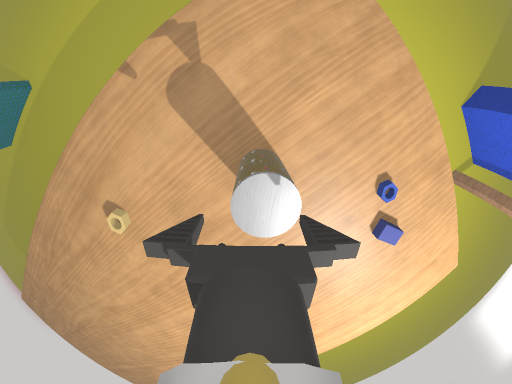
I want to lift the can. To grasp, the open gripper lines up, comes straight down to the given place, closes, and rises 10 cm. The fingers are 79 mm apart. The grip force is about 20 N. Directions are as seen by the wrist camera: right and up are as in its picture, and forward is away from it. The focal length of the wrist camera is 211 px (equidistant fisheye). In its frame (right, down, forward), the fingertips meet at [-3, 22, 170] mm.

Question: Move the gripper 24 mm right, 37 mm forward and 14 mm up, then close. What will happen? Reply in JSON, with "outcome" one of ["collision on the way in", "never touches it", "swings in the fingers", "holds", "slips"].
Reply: {"outcome": "collision on the way in"}

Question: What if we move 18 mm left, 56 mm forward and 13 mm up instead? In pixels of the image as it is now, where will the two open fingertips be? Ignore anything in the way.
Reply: [200, 199] and [272, 200]

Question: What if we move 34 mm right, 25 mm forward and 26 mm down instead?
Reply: [246, 242] and [327, 241]
